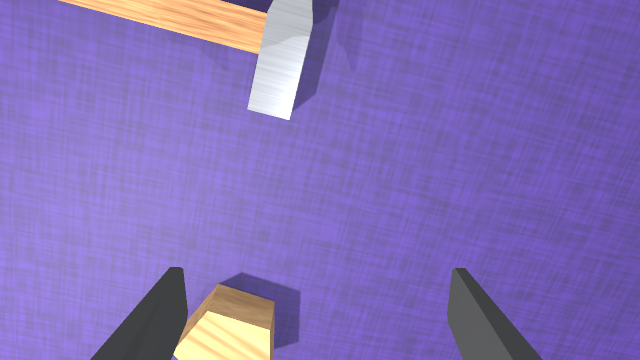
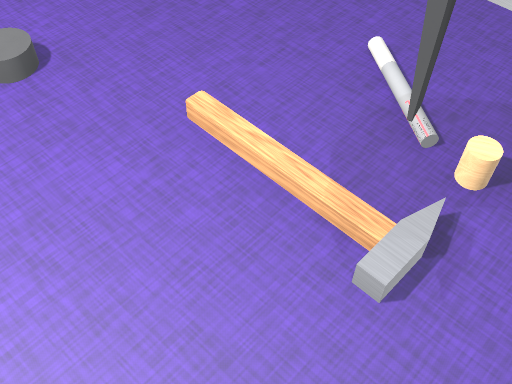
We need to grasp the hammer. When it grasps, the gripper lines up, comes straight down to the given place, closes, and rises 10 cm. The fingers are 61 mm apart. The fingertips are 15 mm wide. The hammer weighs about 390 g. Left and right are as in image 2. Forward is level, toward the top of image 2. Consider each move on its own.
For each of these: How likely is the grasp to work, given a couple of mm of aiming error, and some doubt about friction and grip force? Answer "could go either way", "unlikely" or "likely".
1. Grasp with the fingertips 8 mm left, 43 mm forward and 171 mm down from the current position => likely
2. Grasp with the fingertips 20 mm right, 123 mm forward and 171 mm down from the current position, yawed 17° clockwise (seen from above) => unlikely
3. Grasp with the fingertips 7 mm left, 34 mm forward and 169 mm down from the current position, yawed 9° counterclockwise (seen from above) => likely
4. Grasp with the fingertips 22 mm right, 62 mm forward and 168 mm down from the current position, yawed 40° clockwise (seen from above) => likely
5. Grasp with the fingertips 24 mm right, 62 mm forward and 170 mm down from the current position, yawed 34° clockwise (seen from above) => likely
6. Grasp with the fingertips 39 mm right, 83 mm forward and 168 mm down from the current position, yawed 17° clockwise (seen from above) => could go either way
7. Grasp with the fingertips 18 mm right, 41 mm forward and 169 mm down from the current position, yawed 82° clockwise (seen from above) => unlikely
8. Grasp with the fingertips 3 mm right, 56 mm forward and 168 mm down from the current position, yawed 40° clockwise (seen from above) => unlikely
